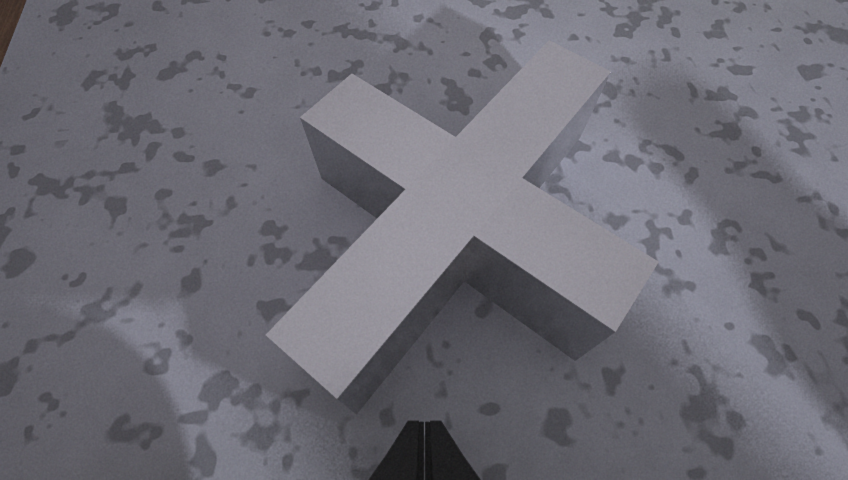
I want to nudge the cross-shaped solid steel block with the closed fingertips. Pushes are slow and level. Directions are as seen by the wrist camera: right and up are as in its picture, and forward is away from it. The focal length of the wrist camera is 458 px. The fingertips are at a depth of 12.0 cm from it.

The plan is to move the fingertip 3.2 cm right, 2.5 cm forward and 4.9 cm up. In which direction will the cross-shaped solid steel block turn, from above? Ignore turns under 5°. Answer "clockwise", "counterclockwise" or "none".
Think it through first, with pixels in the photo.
The push goes from (424, 442) to (525, 252).
In the photo, it goes mostly up.
The center of mass is at (460, 212). Projected to the push's height, it's at (458, 228).
The push's line passes right of the center of mass.
Pushing up, right of the center of mass, turns it counterclockwise.
Answer: counterclockwise
